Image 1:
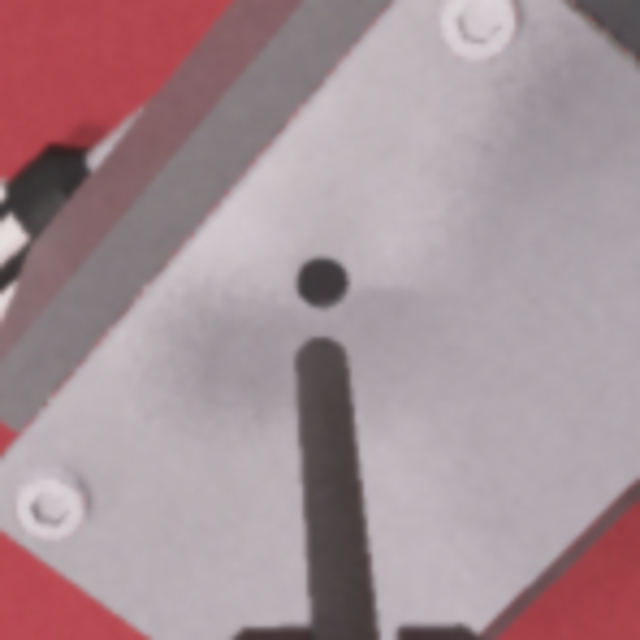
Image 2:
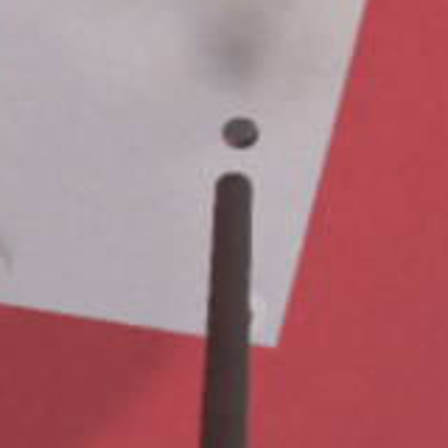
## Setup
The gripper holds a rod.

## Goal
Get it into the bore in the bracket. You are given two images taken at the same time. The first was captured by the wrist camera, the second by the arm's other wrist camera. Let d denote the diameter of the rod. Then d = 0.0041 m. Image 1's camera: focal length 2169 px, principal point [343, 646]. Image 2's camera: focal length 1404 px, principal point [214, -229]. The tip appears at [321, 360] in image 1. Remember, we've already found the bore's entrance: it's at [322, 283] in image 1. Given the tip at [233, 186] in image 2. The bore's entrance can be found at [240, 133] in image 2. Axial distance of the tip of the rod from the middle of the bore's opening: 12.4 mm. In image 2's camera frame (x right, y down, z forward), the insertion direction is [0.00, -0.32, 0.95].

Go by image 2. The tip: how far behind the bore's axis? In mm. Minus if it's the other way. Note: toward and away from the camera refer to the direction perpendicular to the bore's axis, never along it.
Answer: -1.5
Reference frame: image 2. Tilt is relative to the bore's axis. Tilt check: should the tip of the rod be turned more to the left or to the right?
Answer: left
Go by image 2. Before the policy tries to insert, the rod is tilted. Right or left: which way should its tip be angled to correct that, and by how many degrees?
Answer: Left, 2 degrees
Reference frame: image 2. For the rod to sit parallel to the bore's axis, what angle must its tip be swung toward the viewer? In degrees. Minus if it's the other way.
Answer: -1
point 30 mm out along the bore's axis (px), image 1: [317, 432]
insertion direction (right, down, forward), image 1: [0.00, -0.49, 0.87]
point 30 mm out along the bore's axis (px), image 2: [245, 310]
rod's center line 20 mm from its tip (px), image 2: [228, 318]
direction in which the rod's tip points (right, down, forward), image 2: [0.04, -0.34, 0.94]
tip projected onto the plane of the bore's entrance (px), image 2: [232, 122]
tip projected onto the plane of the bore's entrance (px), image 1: [323, 303]
